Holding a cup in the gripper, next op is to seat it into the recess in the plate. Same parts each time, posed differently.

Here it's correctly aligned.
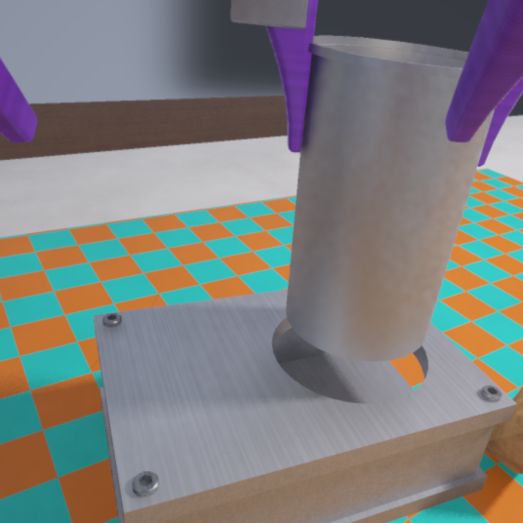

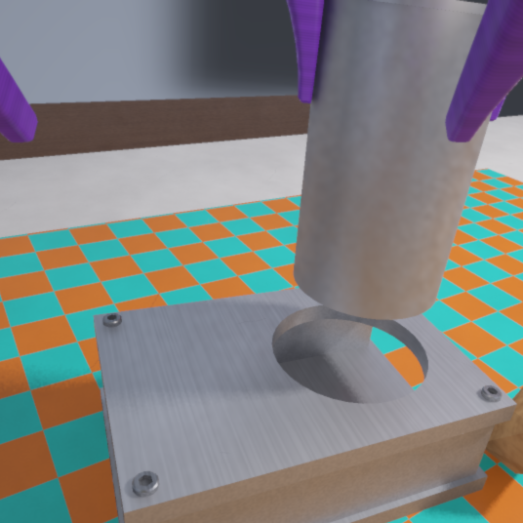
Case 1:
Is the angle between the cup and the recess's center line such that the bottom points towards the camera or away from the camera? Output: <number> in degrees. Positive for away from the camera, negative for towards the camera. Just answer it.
-1

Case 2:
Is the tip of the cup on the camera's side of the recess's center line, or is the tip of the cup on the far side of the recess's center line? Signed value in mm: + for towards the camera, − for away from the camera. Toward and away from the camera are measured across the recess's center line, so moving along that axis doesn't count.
-3

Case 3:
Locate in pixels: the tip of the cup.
(364, 279)

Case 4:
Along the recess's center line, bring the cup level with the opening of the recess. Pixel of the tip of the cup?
(352, 342)

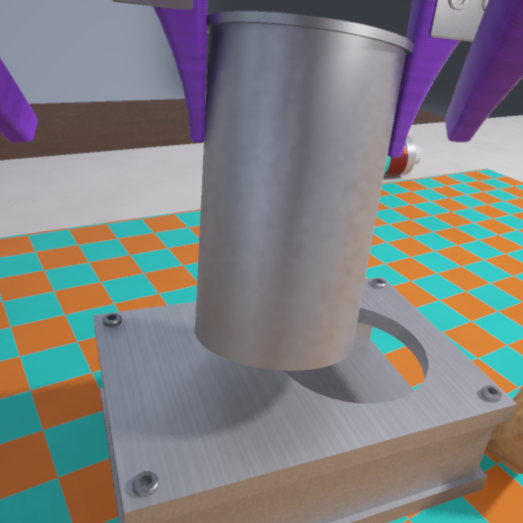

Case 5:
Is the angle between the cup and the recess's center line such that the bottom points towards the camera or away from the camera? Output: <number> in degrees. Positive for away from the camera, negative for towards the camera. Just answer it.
-13

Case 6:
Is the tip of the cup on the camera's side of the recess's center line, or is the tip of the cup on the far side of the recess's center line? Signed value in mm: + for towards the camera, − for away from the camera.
20

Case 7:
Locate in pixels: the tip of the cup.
(274, 333)

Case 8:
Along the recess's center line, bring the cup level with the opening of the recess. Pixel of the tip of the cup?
(270, 375)

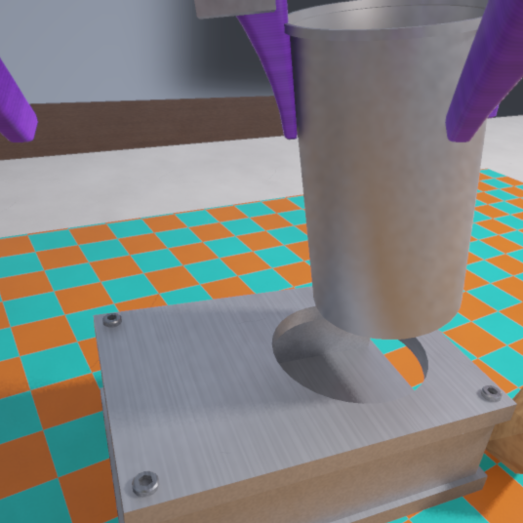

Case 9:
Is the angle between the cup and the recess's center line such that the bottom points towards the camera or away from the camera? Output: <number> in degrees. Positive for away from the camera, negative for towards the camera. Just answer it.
6

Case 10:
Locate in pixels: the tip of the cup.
(385, 291)

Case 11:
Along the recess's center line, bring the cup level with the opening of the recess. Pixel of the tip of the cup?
(373, 350)

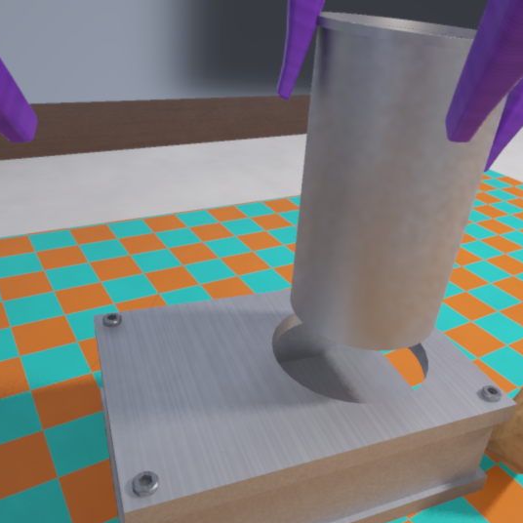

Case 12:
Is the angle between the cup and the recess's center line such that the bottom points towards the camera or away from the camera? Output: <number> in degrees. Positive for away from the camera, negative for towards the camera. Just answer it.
0

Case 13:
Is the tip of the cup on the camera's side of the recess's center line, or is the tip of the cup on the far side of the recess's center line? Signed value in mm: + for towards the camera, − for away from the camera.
2

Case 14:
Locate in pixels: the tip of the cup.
(362, 304)

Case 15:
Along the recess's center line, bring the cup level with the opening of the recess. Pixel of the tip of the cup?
(352, 352)

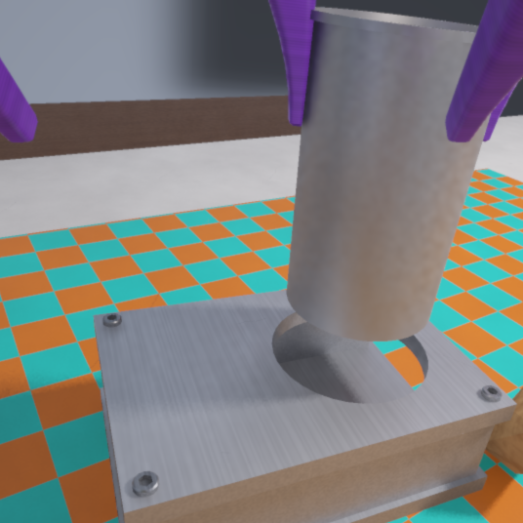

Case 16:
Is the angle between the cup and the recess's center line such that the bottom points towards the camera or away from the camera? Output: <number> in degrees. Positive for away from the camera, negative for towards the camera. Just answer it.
0

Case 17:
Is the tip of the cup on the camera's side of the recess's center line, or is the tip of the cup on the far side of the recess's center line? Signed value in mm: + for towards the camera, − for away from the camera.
0

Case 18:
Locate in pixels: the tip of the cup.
(358, 297)

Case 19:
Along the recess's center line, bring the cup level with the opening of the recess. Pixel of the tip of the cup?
(348, 347)

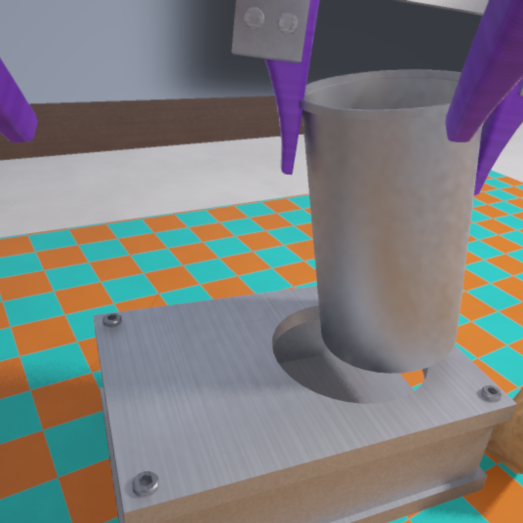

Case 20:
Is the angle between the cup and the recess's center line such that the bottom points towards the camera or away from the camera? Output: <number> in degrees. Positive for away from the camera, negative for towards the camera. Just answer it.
3

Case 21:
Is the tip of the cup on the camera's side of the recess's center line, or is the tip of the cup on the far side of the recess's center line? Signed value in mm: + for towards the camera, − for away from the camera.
-10

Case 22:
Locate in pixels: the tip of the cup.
(387, 328)

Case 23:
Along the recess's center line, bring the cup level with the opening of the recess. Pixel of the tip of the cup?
(385, 338)

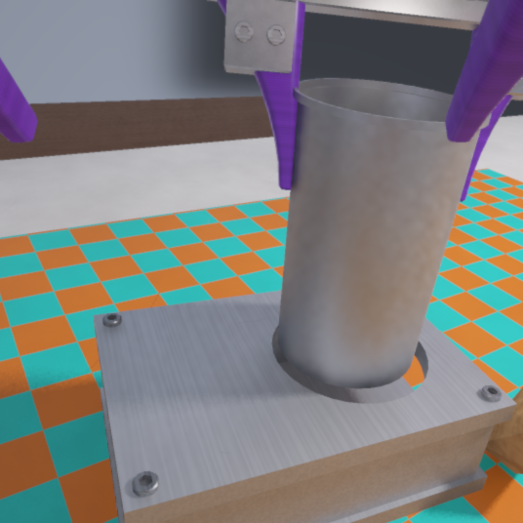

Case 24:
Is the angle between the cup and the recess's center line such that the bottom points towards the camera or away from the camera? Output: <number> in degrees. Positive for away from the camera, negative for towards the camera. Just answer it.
0

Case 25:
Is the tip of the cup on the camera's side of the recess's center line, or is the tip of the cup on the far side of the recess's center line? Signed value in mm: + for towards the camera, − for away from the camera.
-1

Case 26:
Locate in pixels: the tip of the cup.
(345, 341)

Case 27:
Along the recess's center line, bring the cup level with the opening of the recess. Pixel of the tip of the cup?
(344, 344)
